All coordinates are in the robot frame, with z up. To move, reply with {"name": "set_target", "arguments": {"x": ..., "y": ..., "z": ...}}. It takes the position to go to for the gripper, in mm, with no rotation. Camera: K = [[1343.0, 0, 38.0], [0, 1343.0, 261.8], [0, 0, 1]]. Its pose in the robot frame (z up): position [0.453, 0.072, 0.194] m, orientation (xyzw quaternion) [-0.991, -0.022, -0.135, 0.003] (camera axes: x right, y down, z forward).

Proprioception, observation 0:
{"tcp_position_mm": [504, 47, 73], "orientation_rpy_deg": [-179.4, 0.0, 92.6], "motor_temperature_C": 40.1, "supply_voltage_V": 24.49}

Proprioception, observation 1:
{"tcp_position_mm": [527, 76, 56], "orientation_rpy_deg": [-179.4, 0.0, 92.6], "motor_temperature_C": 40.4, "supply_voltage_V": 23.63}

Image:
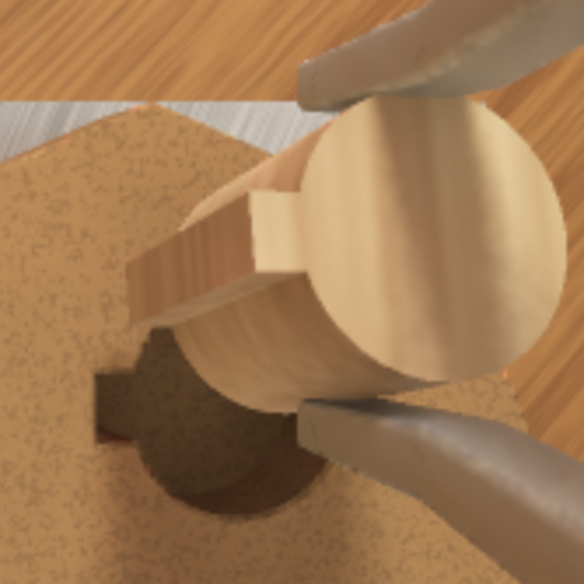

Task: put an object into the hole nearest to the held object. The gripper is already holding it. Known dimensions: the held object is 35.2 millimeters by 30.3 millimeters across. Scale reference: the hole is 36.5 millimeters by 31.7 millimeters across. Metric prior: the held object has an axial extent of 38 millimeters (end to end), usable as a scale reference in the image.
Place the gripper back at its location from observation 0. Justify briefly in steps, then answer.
Now at [527, 76, 56]
Move by [-23, -29, 17]
x: 527 - 23 = 504
y: 76 - 29 = 47
z: 56 + 17 = 73
Final answer: {"name": "set_target", "arguments": {"x": 504, "y": 47, "z": 73}}
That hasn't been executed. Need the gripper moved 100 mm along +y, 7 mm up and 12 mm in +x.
{"name": "set_target", "arguments": {"x": 539, "y": 176, "z": 63}}
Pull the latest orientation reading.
[-179.4, 0.0, 92.6]
